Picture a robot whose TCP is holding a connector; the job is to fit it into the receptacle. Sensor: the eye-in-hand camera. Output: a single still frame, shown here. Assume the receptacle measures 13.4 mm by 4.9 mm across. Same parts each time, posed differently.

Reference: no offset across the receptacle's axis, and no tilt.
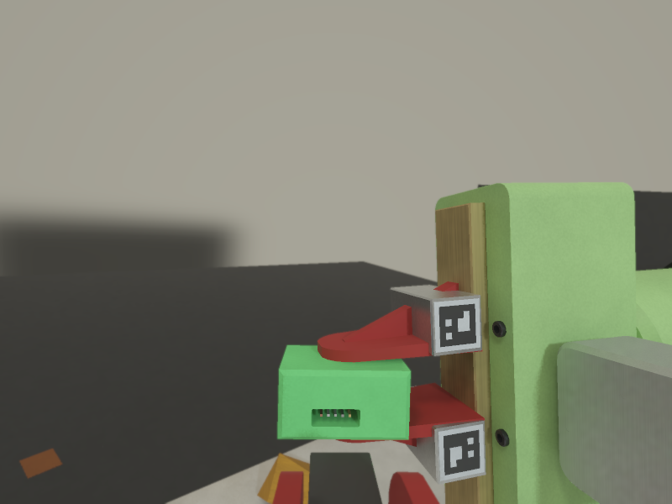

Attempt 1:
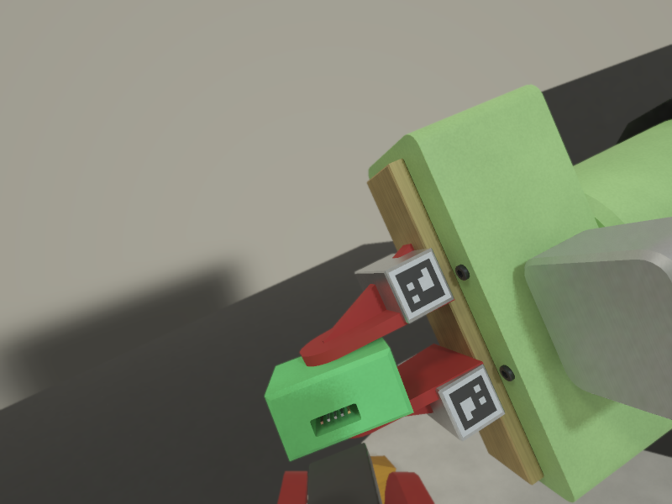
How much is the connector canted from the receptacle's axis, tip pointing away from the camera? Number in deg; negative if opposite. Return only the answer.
0
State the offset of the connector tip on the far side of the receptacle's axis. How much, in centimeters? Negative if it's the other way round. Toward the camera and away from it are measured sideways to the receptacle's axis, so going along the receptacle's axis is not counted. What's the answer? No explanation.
0.00
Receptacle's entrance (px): (335, 420)
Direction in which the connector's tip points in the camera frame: [-0.04, -0.02, 1.00]

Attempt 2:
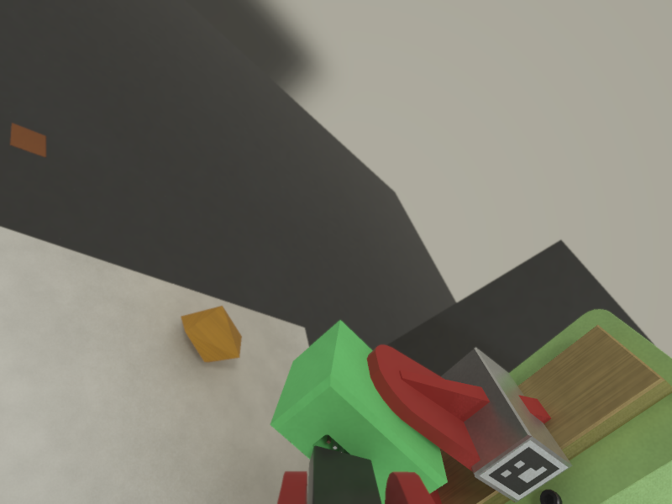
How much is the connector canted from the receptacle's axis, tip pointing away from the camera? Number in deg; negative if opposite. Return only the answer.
16
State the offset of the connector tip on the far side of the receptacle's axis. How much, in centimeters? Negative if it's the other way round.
-0.02
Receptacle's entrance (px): (340, 458)
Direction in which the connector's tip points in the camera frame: [-0.04, -0.02, 1.00]

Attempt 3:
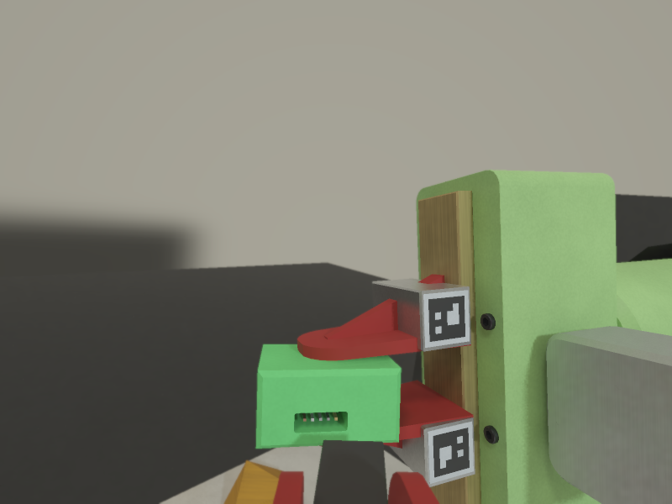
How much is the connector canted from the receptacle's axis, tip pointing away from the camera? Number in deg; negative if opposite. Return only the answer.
-6
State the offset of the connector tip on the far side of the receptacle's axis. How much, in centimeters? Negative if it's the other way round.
0.18
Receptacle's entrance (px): (321, 422)
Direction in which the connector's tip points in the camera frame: [0.08, -0.18, 0.98]

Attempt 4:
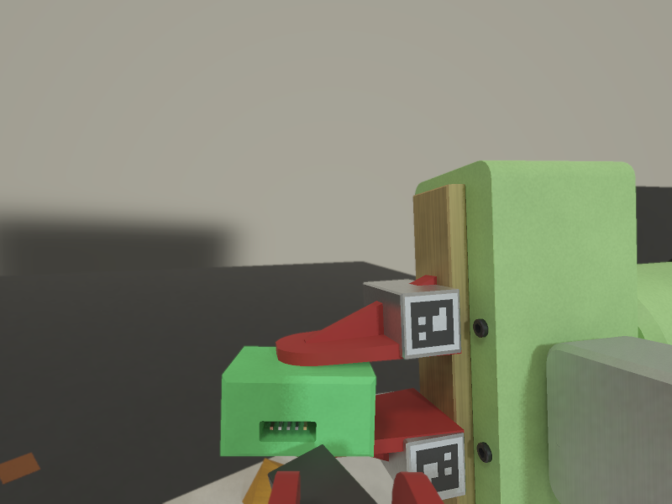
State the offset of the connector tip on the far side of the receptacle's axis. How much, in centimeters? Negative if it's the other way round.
0.28
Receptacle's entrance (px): (287, 431)
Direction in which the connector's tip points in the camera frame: [-0.46, -0.02, 0.89]

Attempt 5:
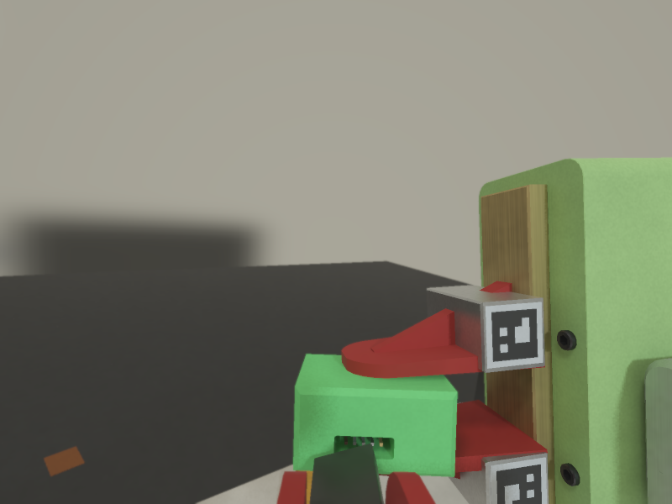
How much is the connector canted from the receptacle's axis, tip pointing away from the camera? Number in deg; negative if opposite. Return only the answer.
-2
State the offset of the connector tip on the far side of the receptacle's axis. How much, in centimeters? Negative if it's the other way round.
0.12
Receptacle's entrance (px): (364, 447)
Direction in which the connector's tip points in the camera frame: [0.01, -0.05, 1.00]
